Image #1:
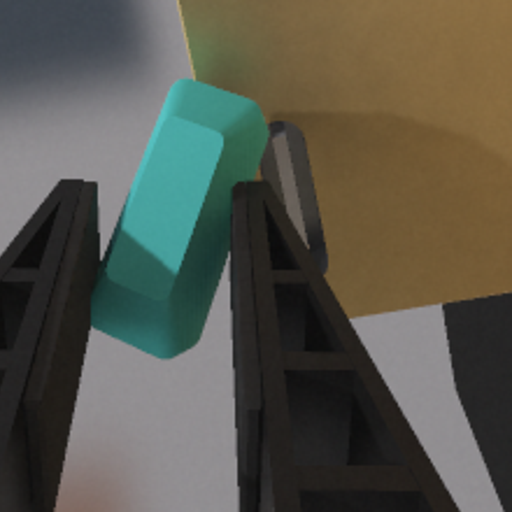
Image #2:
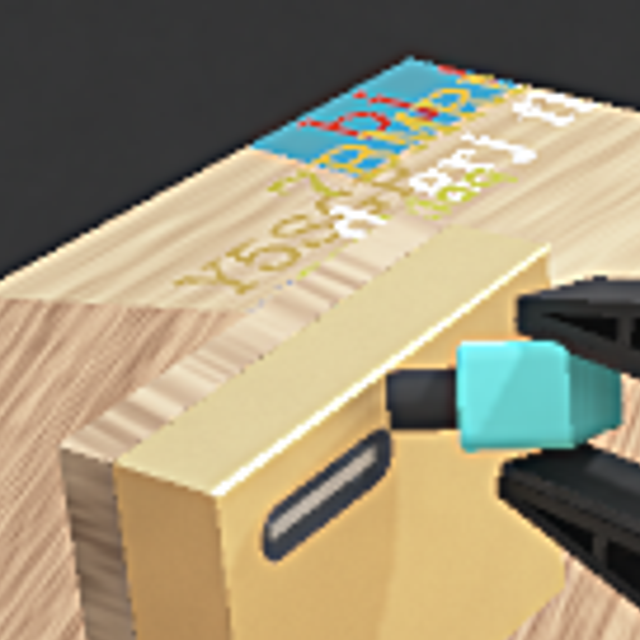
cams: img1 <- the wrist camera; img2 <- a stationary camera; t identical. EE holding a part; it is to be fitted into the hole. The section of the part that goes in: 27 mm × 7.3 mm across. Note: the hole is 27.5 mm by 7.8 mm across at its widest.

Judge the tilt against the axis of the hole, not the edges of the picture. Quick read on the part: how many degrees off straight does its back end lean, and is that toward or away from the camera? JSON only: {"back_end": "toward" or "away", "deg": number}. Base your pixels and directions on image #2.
{"back_end": "away", "deg": 27}
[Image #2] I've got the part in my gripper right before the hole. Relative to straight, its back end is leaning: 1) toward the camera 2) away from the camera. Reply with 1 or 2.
2
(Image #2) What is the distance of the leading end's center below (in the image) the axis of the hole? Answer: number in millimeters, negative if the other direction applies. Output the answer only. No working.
-13.0
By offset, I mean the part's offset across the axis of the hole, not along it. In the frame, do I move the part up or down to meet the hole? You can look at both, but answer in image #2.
down
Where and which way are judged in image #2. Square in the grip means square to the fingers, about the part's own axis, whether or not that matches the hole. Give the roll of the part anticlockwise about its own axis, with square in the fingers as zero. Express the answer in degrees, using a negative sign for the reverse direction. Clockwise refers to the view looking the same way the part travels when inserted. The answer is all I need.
-21
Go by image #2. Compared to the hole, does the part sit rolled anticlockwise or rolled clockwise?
clockwise
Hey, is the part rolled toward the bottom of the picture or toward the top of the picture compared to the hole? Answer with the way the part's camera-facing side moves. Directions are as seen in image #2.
up
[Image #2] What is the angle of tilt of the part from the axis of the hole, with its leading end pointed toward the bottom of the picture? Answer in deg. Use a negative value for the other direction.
19
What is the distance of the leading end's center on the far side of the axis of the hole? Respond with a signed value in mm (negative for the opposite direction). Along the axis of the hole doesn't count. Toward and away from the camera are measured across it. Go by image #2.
-4.6
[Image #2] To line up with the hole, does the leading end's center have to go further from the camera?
yes
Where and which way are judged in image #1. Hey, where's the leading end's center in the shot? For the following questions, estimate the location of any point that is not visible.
(202, 221)
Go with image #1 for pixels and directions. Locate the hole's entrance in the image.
(292, 203)
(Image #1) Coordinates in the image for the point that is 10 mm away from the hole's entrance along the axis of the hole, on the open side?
(297, 236)
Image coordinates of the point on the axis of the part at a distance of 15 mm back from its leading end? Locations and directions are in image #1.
(184, 212)
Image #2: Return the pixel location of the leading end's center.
(395, 402)
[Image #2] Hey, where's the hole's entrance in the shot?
(328, 493)
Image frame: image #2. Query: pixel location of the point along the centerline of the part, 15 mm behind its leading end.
(521, 396)
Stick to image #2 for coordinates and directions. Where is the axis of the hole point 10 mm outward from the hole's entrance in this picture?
(395, 514)
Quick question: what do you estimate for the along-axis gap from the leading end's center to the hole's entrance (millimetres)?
8.3
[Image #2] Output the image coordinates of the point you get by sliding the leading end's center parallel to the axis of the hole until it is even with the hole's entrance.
(339, 386)
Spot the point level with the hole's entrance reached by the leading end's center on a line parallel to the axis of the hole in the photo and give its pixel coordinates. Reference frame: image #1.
(204, 194)
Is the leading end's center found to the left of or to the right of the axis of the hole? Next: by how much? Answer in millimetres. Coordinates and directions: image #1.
13.7 mm left
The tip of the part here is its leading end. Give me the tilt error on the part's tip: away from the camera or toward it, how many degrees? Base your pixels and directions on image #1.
Away from the camera, 32°
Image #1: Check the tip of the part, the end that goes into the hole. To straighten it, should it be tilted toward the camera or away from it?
Toward the camera
